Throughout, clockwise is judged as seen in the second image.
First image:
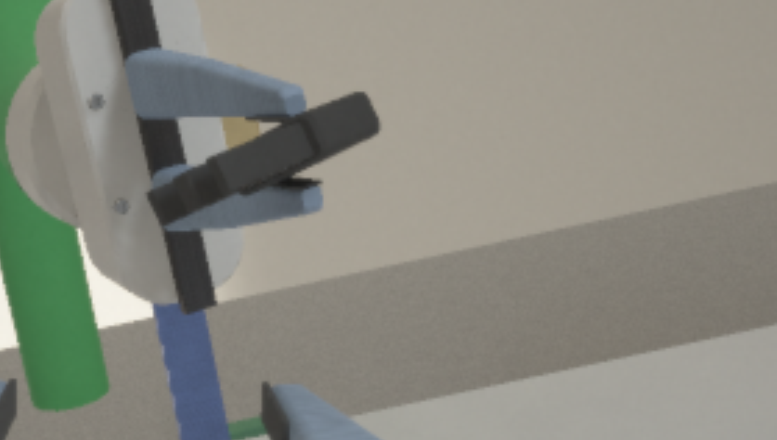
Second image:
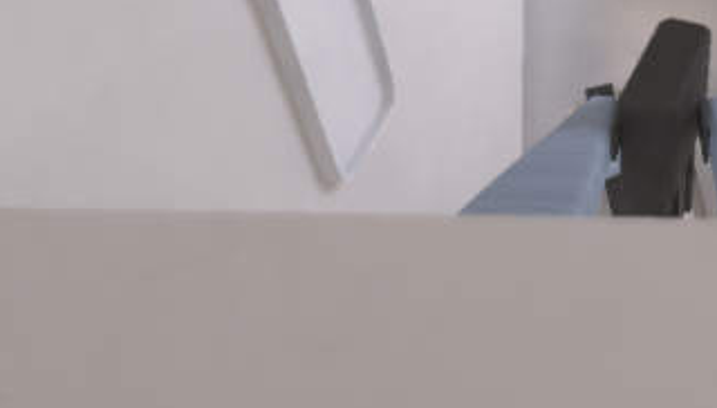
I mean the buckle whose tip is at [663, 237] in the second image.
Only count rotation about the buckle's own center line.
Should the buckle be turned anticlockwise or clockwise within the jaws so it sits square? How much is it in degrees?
Anticlockwise, 17 deg
